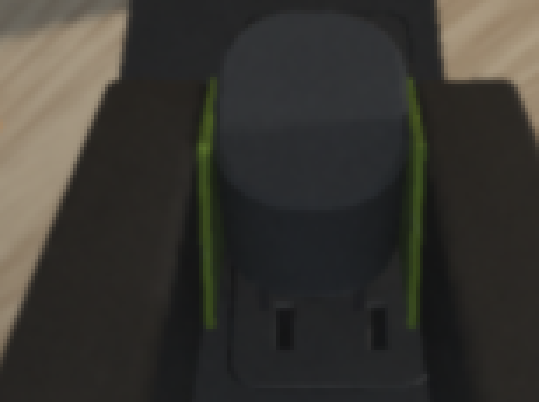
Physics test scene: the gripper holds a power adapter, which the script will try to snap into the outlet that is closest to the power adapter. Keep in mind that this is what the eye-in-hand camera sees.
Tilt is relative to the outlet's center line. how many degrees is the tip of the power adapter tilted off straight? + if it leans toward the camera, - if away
-6.6°
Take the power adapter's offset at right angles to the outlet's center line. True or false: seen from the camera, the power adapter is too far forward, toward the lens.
False
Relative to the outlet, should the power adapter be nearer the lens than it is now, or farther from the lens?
Nearer
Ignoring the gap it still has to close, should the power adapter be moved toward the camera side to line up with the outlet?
Yes
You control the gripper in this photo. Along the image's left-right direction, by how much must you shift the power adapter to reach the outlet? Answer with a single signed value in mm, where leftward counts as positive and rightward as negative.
-3 mm
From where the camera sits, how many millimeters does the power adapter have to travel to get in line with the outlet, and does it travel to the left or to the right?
3 mm, to the right
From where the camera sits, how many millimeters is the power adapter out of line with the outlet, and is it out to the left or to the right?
3 mm, to the left
